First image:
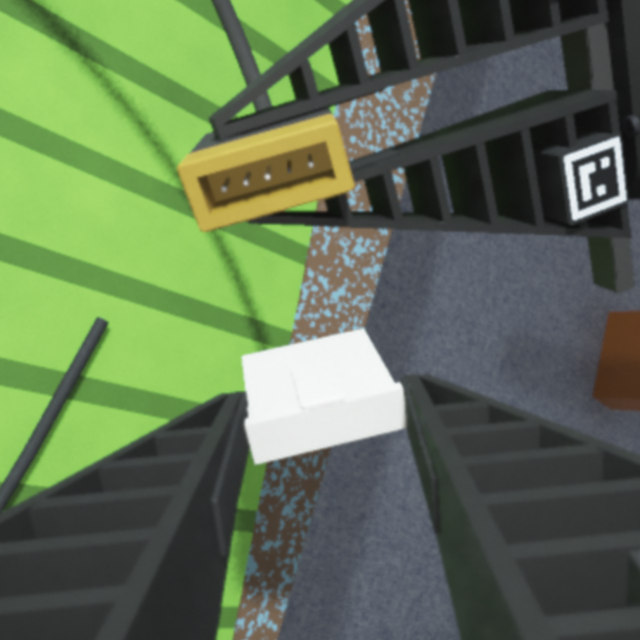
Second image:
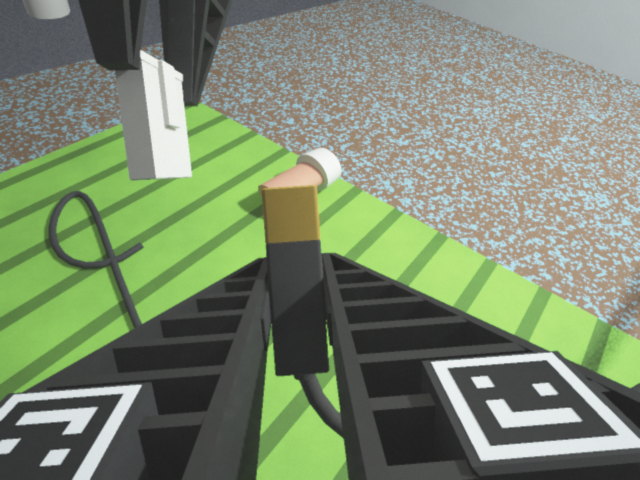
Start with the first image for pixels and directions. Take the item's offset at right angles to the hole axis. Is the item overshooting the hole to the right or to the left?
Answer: right
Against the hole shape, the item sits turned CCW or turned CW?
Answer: CW
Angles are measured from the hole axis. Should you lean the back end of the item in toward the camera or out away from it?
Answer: away
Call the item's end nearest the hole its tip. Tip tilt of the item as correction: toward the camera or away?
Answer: As correction, the tip should be tilted 2° toward the camera.
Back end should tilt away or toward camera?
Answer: away
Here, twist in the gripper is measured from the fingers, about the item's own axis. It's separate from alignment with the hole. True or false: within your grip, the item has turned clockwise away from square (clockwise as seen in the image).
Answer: False
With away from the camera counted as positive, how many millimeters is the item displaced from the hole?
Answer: 33.3 mm
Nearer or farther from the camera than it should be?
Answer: farther
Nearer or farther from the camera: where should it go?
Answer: nearer
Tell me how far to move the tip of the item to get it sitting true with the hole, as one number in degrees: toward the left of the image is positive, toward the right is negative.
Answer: -6°
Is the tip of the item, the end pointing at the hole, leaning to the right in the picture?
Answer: No
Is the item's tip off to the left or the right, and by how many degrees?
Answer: The left, 6°
